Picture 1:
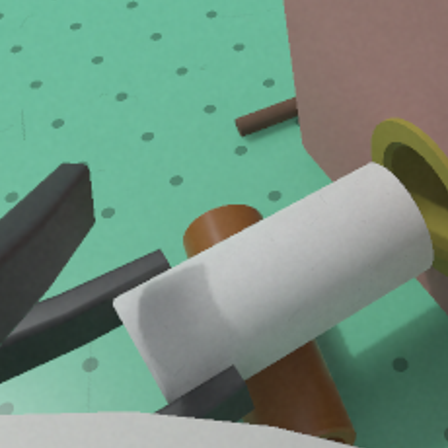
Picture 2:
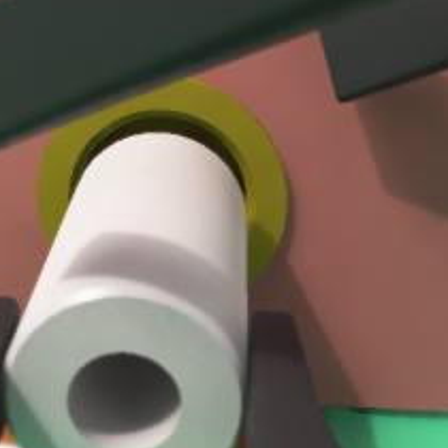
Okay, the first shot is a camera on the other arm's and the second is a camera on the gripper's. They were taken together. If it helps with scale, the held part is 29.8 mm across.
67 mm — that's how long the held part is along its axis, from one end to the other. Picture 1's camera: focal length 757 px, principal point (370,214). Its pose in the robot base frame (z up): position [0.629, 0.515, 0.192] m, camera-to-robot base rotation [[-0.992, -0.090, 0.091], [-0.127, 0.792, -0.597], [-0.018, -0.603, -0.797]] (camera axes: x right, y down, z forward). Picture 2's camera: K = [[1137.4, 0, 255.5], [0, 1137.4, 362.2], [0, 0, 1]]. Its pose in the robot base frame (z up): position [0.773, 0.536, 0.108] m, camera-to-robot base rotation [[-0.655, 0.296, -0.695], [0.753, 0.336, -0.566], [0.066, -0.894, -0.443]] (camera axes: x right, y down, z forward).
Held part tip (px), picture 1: (396,217)
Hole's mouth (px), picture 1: (421,202)
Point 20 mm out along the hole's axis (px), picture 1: (355,240)
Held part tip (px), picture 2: (159,217)
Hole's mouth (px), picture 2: (162,202)
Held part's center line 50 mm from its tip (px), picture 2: (136,342)
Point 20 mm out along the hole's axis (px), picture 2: (155,241)
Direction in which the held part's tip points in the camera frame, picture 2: [-0.01, -0.45, 0.90]
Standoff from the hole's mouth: 8 mm
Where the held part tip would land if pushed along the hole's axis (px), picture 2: (162,203)
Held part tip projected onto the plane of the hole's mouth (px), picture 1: (421,202)
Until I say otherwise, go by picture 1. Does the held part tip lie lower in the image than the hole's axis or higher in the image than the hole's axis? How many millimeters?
0 mm
